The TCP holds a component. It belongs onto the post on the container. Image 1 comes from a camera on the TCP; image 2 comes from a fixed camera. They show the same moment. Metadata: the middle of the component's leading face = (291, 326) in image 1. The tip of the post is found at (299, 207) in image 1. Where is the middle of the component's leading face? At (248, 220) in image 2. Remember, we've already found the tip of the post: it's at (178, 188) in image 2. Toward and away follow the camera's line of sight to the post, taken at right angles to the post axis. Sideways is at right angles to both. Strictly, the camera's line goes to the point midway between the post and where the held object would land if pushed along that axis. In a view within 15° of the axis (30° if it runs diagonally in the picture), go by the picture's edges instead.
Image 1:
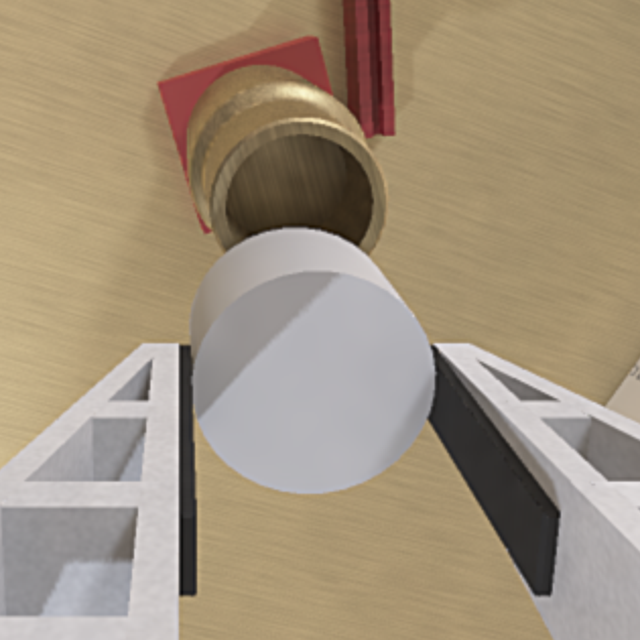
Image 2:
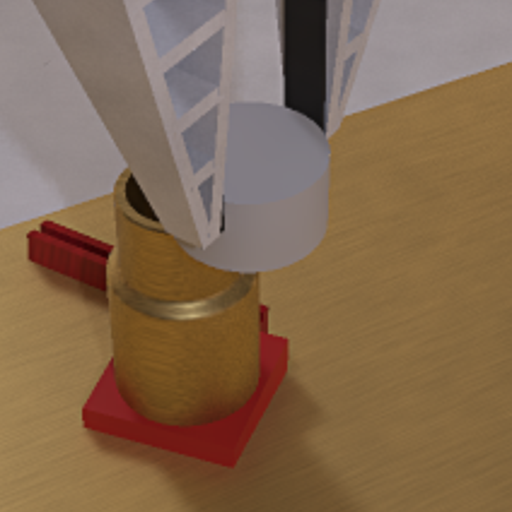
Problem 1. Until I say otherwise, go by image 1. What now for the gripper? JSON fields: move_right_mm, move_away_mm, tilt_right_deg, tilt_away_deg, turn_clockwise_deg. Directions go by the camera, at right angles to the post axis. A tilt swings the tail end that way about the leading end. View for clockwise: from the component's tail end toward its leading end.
{"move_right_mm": 8.3, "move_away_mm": -16.8, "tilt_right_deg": 0, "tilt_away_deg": 0, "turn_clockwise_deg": 0}
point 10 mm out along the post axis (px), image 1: (311, 227)
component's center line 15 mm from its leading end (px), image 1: (309, 374)
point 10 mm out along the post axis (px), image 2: (177, 151)
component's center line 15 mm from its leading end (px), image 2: (248, 163)
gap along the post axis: 2 mm
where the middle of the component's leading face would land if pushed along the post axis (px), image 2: (248, 225)
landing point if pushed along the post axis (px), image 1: (290, 322)
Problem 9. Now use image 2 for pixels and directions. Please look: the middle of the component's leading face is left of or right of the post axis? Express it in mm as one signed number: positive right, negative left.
14
